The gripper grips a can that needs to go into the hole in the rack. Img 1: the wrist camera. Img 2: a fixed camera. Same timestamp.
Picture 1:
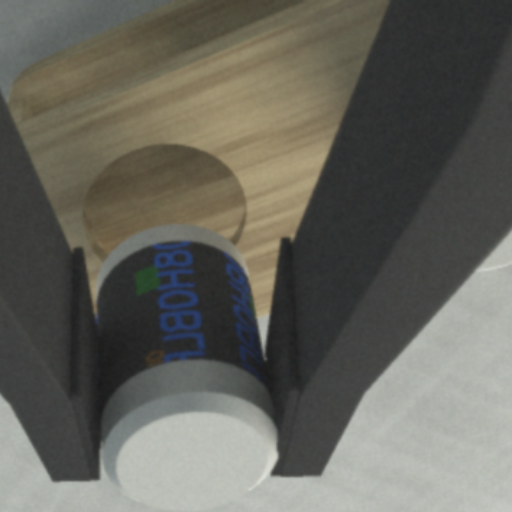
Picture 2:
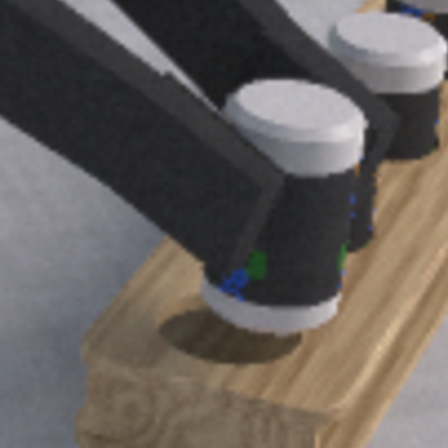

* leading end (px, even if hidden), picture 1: x=170, y=281
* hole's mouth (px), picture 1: x=164, y=218
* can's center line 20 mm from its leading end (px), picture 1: x=179, y=359
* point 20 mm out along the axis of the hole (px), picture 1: x=165, y=292
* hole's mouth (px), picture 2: x=229, y=327
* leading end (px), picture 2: x=267, y=306
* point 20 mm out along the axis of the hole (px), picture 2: x=239, y=237
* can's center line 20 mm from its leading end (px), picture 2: x=280, y=213
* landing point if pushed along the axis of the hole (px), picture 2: x=263, y=341
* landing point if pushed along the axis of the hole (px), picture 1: x=170, y=253
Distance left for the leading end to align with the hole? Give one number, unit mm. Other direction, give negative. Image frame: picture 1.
+0.9
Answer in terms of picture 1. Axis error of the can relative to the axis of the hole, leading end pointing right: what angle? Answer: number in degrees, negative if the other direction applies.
-3
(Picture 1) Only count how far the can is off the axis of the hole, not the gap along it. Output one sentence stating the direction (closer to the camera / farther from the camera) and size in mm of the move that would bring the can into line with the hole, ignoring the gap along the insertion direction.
Move it 7.7 mm closer to the camera.
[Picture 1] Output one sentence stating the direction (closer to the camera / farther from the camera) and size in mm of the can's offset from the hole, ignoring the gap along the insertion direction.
The can is 7.7 mm farther from the camera.
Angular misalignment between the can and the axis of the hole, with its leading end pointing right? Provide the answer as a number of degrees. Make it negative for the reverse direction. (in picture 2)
-2
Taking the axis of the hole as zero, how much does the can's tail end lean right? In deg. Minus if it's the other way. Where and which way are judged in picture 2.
+2
